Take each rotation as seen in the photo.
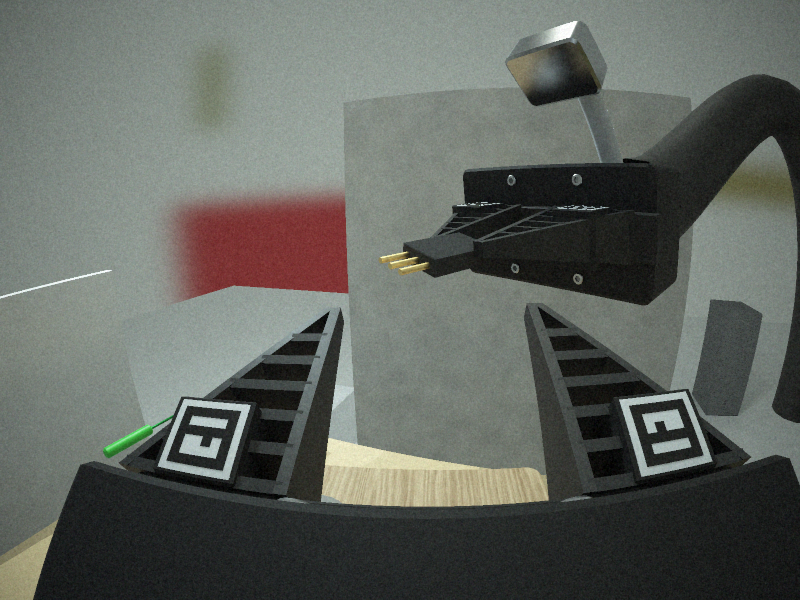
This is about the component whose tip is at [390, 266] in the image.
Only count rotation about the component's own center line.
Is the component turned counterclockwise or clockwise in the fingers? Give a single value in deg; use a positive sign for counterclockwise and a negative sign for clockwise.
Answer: -14
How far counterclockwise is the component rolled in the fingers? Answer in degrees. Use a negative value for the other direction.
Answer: -14
